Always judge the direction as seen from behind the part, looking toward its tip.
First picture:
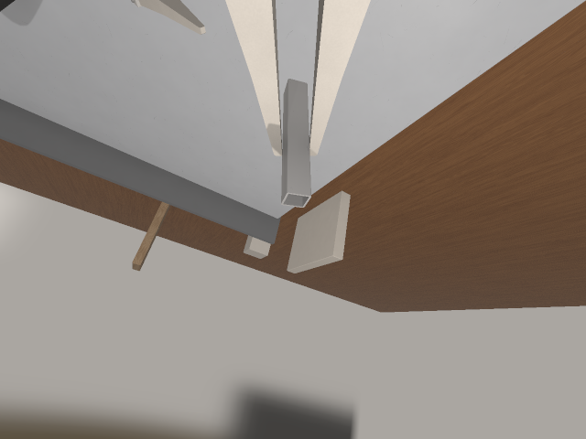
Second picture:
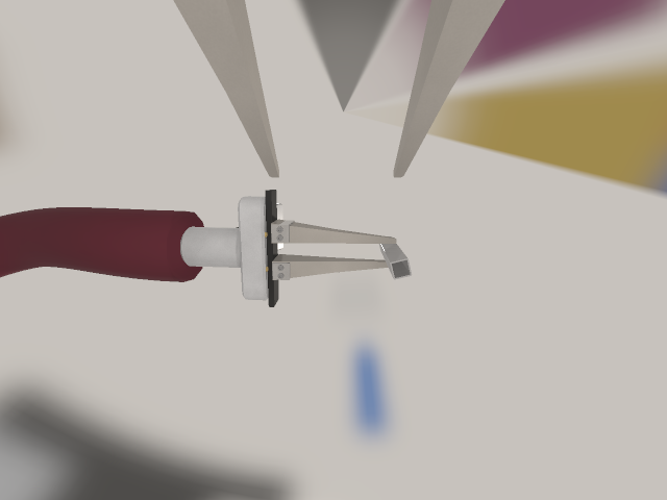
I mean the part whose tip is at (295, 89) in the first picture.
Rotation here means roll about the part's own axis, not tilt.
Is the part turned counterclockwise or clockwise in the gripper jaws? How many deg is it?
Clockwise, 16°
